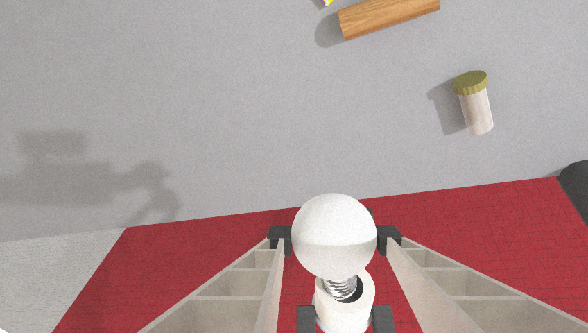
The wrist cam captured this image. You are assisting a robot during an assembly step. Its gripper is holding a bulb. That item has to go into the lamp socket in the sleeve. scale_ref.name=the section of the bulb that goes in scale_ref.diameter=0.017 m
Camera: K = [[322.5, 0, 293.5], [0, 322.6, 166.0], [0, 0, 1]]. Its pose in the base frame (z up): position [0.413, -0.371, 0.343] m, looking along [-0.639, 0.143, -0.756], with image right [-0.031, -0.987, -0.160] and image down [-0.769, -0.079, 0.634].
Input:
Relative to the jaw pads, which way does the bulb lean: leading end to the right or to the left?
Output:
right
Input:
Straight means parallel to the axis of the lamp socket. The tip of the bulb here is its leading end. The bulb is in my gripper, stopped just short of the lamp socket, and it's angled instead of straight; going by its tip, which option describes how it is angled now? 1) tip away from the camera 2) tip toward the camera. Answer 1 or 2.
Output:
1
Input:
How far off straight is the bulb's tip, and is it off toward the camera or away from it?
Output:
2°, away from the camera
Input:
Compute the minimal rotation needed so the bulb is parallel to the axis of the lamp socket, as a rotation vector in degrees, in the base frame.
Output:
[0, 1, -7]
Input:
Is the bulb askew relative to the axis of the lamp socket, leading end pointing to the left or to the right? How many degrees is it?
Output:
7 deg right
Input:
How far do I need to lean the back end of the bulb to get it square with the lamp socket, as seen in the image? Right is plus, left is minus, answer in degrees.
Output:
7°
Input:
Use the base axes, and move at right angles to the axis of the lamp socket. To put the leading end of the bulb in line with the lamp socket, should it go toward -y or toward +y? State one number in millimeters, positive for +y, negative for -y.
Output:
-3
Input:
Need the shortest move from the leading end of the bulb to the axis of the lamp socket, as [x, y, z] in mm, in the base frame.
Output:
[0.0, -2.6, -0.1]
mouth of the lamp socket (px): (344, 285)
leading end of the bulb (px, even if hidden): (339, 283)
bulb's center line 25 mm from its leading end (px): (335, 253)
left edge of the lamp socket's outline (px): (326, 282)
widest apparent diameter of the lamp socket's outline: 38 px
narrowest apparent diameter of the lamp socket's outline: 33 px
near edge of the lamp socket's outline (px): (342, 302)
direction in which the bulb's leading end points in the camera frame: [0.16, 0.76, 0.64]
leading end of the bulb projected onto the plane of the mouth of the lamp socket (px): (339, 285)
